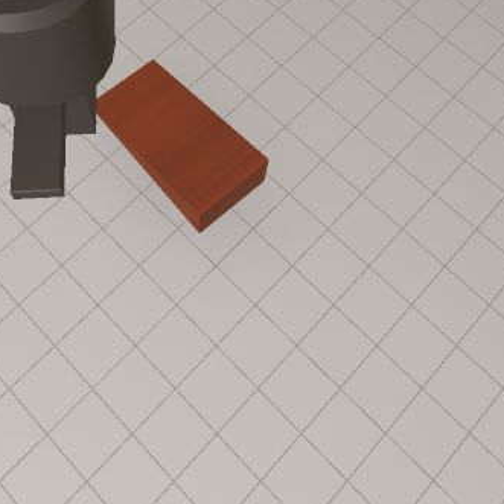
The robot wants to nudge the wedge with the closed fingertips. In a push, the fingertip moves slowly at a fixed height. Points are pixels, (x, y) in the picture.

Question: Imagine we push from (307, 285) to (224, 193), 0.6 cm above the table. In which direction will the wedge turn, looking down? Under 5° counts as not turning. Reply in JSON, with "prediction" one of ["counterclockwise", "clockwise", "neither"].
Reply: {"prediction": "neither"}
